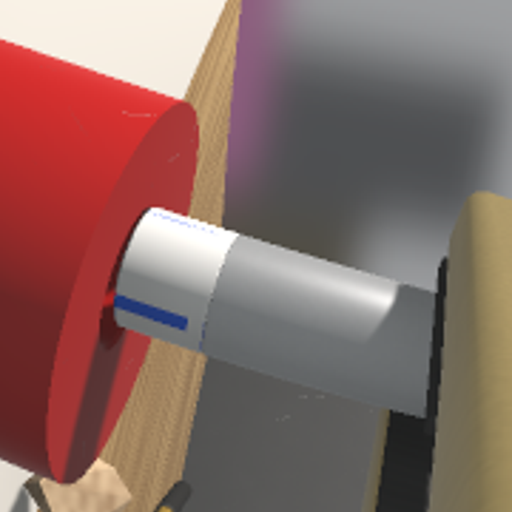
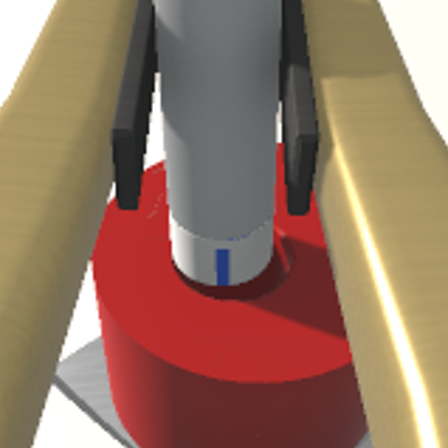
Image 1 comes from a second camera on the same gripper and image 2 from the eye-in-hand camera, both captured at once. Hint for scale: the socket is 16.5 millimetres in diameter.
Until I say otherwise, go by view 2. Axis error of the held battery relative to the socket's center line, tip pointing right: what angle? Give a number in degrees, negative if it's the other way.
2
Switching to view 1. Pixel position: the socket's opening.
(128, 279)
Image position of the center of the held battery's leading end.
(135, 265)
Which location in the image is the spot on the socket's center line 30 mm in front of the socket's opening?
(376, 361)
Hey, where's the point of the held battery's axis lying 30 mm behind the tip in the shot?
(386, 343)
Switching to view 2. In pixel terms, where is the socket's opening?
(233, 255)
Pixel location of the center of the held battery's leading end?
(222, 249)
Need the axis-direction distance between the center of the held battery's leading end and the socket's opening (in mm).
0.4 mm
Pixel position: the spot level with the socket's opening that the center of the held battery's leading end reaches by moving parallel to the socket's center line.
(222, 251)
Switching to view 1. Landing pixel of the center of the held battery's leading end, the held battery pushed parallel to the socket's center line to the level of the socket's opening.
(132, 264)
